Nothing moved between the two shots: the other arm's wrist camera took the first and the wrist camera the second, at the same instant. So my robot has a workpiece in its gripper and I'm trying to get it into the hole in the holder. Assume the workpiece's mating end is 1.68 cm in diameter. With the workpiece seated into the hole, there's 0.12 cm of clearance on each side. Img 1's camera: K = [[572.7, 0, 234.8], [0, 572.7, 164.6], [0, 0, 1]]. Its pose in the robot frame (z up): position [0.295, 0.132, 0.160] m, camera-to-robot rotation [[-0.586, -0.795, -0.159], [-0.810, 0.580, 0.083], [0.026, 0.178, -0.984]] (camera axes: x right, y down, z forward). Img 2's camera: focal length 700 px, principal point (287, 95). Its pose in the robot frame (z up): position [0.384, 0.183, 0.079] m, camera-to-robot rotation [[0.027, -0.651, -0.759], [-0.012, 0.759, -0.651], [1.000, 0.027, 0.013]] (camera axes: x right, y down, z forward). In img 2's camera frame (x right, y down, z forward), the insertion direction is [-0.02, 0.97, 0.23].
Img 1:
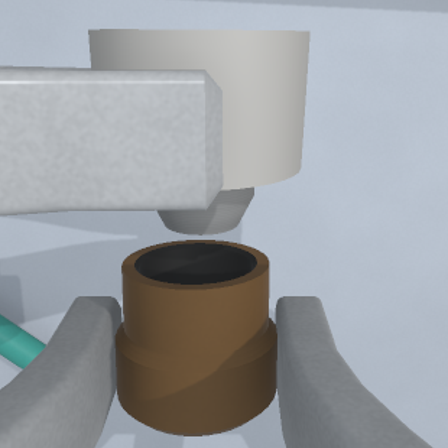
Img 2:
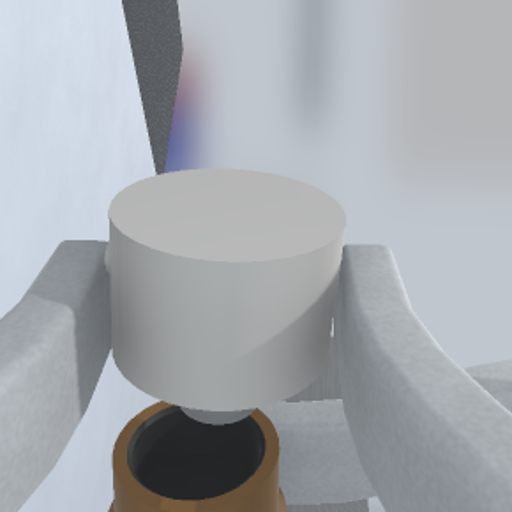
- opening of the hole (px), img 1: (196, 261)
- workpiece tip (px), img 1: (201, 222)
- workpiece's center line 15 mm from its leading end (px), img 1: (201, 130)
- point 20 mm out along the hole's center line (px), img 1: (194, 143)
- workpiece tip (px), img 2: (218, 397)
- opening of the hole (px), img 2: (197, 445)
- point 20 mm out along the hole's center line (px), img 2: (196, 325)
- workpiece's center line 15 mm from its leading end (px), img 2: (223, 305)
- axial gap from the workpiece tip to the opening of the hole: 8 mm
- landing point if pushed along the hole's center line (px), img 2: (218, 441)
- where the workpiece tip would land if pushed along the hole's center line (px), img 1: (202, 267)
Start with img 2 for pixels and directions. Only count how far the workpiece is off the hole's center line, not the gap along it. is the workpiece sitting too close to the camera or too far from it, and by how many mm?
too far from the camera, 1 mm
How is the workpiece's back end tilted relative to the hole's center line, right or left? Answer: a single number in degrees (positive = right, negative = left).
3
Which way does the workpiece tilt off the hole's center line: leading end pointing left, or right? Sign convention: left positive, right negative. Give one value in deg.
3
